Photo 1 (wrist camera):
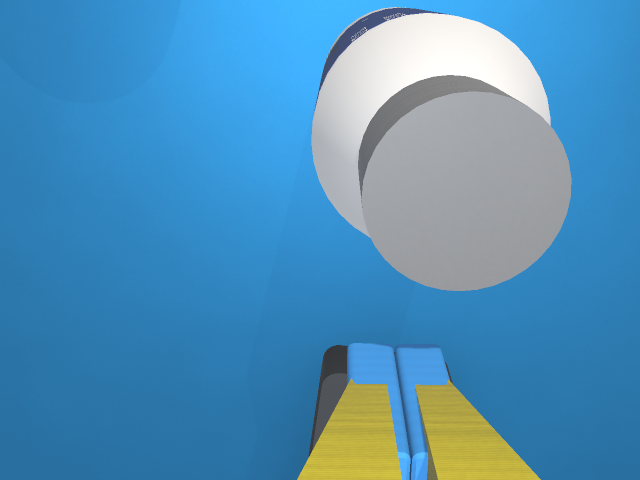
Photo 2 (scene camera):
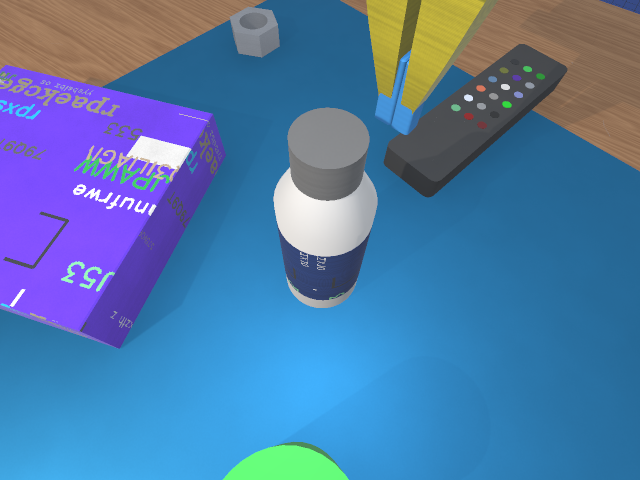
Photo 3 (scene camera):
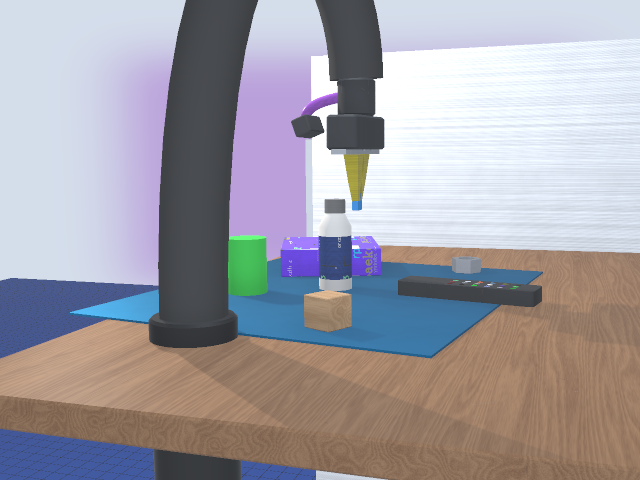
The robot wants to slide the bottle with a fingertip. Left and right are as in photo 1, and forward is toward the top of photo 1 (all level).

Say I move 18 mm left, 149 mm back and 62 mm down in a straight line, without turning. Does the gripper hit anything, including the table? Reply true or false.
false
